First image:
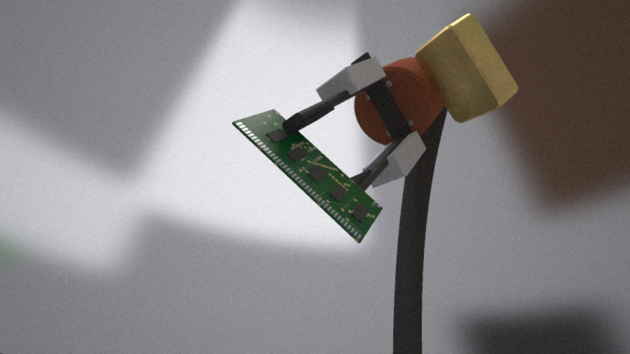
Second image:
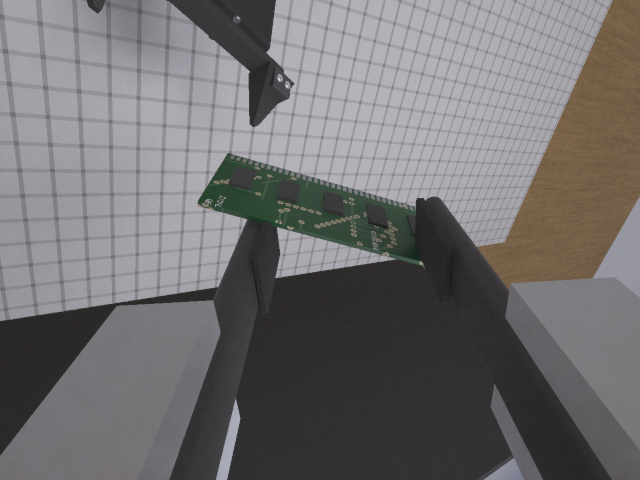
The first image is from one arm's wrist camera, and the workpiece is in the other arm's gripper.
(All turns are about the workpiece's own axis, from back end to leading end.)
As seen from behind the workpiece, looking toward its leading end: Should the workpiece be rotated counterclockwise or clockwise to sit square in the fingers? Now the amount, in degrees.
Counterclockwise, 21 degrees
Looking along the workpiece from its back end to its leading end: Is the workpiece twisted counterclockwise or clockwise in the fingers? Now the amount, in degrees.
Clockwise, 21 degrees
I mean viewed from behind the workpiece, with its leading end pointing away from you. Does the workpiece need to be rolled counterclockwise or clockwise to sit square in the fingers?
Counterclockwise
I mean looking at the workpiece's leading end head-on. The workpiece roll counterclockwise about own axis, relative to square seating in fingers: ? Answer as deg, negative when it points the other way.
+21
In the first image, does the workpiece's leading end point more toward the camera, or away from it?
Toward
